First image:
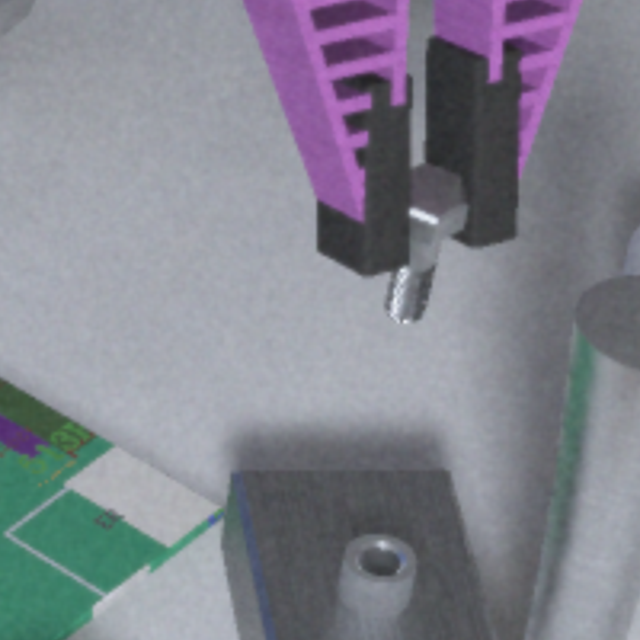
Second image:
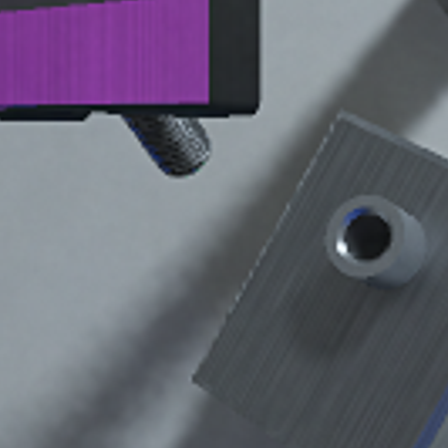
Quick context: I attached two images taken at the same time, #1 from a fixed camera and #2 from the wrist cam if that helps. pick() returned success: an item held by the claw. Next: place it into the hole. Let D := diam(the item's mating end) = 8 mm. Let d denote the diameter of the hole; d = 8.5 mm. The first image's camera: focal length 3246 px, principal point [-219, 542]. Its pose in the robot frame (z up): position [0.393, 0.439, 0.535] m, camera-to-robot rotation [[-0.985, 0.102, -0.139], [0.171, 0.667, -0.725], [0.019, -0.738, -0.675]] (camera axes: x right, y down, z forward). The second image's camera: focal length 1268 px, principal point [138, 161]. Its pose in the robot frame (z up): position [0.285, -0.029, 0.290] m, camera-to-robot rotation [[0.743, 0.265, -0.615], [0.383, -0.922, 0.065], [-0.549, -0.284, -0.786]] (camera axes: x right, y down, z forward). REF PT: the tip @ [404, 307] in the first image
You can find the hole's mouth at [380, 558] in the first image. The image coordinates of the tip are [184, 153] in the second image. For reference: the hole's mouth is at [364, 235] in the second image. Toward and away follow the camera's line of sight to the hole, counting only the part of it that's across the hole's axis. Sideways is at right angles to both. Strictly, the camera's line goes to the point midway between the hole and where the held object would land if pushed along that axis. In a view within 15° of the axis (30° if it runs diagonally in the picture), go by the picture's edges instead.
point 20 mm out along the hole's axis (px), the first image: [395, 483]
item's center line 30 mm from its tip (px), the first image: [427, 209]
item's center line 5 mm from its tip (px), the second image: [171, 133]
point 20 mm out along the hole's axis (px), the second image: [312, 205]
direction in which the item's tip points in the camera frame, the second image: [0.36, 0.49, 0.80]
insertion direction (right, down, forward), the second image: [0.55, 0.28, 0.79]
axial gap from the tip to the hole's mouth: 62 mm
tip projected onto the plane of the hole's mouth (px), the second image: [375, 259]
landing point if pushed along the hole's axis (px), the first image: [359, 549]

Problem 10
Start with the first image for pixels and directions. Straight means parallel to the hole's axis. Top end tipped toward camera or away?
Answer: toward

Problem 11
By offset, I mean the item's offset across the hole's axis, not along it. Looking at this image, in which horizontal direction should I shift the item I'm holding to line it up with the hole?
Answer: To the right.

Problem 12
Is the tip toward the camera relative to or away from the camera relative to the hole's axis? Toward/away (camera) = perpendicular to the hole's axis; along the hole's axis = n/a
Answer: away
